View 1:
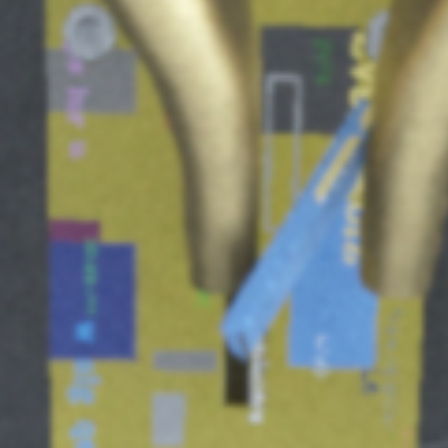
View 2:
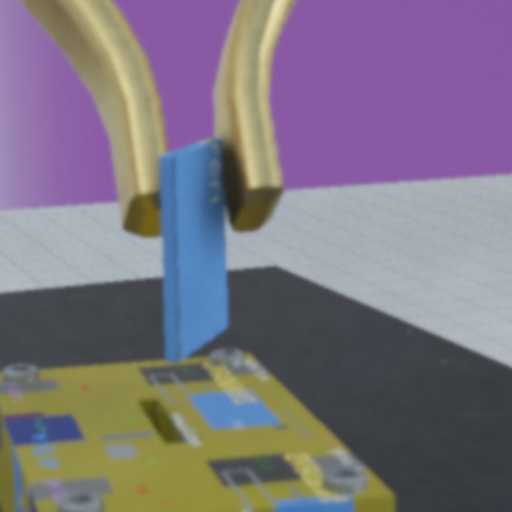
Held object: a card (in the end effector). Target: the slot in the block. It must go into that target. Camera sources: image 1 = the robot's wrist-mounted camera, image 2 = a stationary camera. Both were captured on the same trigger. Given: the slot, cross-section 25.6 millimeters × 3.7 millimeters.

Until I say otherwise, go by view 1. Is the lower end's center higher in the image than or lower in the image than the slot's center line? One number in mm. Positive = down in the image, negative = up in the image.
-2.8

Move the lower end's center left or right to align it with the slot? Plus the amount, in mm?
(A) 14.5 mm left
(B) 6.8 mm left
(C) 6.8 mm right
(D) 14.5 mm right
B

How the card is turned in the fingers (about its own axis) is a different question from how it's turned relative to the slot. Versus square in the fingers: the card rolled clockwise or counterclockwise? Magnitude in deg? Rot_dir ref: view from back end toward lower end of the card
32 degrees clockwise

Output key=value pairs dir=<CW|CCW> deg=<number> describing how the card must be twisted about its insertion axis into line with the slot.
dir=CCW deg=32
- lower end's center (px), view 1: (293, 268)
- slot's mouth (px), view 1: (239, 303)
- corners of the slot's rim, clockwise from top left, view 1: (226, 198), (255, 198), (251, 405), (223, 404)
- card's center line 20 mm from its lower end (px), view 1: (296, 240)
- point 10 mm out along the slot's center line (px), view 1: (236, 293)
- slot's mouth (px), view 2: (162, 419)
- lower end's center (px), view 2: (197, 344)
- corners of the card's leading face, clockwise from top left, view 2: (165, 362), (215, 327), (227, 328), (178, 363)
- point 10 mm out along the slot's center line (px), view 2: (160, 358)
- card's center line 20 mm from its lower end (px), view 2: (195, 221)
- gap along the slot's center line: 11.1 mm
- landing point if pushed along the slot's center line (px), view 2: (199, 410)
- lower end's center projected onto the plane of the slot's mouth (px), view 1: (292, 280)

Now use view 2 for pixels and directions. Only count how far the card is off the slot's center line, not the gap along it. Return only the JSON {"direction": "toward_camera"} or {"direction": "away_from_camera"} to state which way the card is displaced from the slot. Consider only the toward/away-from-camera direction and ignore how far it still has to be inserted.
{"direction": "away_from_camera"}
